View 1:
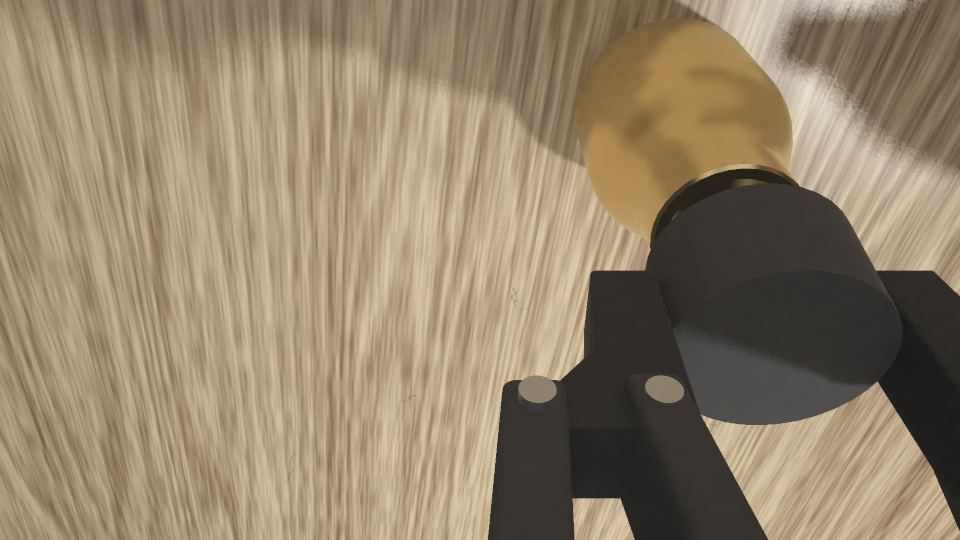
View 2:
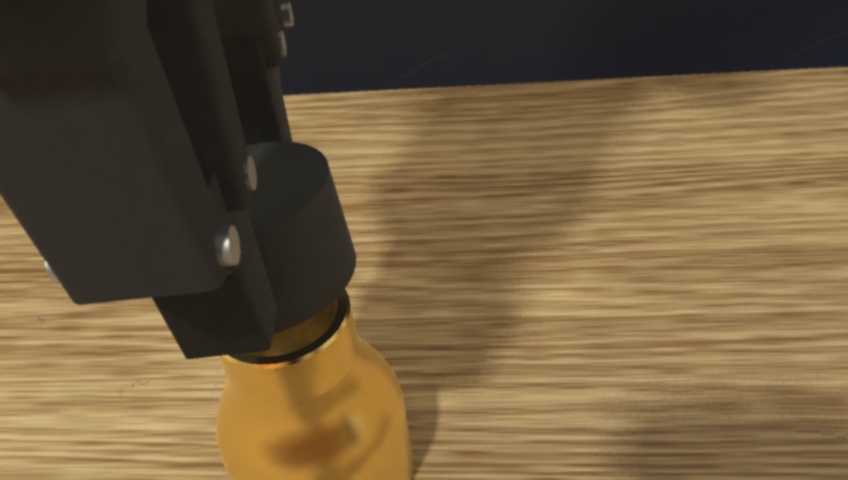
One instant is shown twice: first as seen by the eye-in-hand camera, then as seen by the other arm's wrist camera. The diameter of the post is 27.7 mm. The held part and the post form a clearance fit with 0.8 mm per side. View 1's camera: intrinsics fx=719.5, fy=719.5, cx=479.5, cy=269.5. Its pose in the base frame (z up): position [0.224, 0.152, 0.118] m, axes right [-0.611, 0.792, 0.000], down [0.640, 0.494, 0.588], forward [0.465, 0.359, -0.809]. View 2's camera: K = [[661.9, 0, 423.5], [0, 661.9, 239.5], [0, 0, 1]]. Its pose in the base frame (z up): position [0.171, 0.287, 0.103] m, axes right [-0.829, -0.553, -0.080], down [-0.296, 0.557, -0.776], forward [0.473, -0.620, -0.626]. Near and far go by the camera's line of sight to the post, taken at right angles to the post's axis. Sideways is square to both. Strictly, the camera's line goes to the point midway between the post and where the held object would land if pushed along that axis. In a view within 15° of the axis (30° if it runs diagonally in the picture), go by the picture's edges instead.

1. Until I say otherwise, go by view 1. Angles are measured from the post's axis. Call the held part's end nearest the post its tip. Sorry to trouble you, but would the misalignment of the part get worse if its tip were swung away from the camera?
No

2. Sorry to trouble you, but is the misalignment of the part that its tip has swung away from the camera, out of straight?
No

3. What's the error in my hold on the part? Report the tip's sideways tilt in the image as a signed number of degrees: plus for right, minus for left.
5°

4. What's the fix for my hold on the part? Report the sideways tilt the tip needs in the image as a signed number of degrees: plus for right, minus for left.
-5°

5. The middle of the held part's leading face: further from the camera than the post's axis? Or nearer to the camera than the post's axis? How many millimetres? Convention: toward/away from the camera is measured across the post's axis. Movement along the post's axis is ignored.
nearer, 0.3 mm
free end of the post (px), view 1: (730, 235)
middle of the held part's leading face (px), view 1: (746, 265)
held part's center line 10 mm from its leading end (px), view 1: (761, 307)
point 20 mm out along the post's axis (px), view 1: (766, 307)
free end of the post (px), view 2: (280, 312)
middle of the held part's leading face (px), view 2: (271, 277)
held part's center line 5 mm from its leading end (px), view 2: (263, 256)
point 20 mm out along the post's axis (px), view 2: (256, 233)
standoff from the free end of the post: 9.4 mm
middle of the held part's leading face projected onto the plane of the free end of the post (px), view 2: (282, 312)
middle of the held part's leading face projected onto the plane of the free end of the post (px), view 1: (730, 233)
